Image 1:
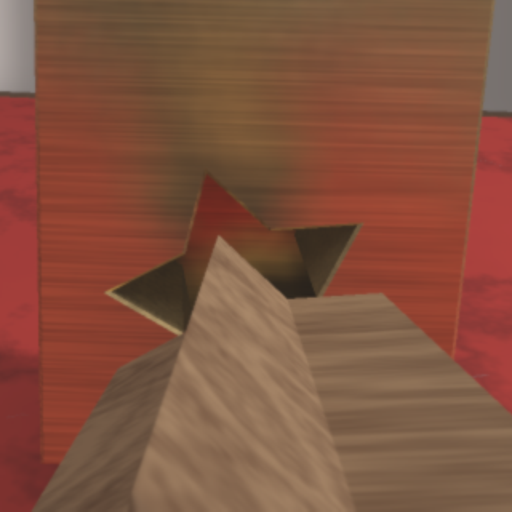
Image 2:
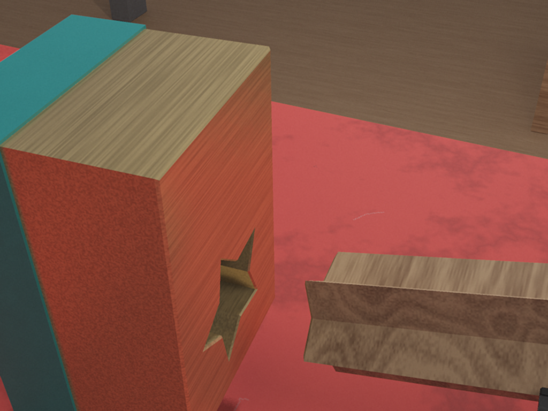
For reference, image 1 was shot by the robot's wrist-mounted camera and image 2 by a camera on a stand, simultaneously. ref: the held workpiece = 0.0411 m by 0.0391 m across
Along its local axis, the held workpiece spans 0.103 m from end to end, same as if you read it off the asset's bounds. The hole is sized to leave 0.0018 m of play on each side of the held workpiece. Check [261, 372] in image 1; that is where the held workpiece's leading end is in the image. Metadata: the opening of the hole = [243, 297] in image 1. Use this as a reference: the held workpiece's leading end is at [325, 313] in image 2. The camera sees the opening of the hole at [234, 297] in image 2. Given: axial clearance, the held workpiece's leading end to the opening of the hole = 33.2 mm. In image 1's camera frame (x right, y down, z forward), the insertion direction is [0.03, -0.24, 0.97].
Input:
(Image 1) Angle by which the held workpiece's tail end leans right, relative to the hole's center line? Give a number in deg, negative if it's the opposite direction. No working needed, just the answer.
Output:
-1
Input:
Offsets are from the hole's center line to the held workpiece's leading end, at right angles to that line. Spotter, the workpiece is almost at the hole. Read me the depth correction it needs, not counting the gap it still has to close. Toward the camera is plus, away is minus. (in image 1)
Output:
-3.1 mm
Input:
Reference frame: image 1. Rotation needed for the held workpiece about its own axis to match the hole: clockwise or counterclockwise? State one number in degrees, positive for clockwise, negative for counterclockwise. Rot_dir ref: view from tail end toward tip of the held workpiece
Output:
1
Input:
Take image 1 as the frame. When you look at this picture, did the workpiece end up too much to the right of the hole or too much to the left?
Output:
right
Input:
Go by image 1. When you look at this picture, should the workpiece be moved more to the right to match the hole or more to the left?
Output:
left
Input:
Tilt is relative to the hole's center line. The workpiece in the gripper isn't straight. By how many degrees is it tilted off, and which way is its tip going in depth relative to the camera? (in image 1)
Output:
17°, tip away from the camera
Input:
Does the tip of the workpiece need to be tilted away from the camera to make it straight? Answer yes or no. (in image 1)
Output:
no
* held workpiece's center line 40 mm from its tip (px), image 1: [269, 468]
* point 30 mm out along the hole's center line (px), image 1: [257, 380]
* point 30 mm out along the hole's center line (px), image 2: [315, 318]
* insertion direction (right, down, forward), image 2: [-0.94, -0.20, 0.29]
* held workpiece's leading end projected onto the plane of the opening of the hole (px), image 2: [234, 290]
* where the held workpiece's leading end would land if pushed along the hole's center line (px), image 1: [244, 281]
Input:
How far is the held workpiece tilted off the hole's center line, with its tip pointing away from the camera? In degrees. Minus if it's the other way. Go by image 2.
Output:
15
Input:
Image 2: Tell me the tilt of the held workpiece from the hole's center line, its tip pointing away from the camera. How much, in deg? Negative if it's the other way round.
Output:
15
